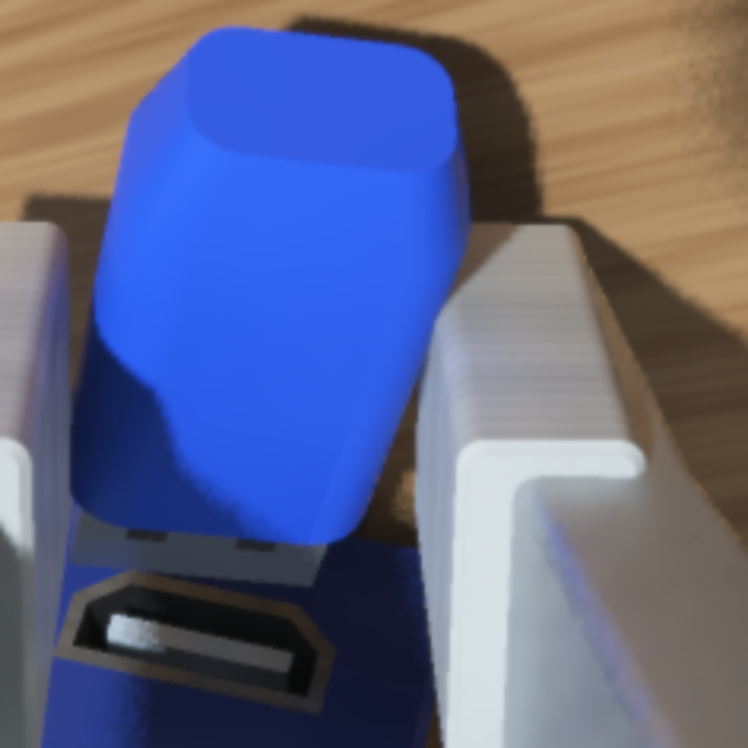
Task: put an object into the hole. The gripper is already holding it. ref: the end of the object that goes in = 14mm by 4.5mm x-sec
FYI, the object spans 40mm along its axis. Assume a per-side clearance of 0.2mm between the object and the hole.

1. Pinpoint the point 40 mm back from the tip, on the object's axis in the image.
(321, 101)
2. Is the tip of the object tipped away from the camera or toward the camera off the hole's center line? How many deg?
Away, 3°
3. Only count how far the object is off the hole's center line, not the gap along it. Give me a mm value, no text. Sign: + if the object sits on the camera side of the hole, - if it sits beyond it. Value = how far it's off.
-0.7
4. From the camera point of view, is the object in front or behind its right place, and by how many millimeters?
Behind, 0.7 mm
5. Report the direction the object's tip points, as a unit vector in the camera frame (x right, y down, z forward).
[-0.18, 0.67, 0.72]
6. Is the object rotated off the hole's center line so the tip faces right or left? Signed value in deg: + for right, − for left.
-9
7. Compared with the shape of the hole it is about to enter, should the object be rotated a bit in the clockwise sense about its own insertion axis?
Yes
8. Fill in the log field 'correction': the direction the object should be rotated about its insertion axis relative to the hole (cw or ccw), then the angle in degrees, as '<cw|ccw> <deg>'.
cw 14
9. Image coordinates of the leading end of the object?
(191, 542)
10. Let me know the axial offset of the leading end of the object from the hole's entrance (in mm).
9.0 mm
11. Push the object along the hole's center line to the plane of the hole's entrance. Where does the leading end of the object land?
(192, 626)
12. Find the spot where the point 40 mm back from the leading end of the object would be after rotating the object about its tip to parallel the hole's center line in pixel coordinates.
(183, 64)
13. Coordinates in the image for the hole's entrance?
(199, 636)
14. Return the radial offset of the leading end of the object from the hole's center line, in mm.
0.8 mm
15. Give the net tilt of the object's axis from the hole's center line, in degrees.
10°
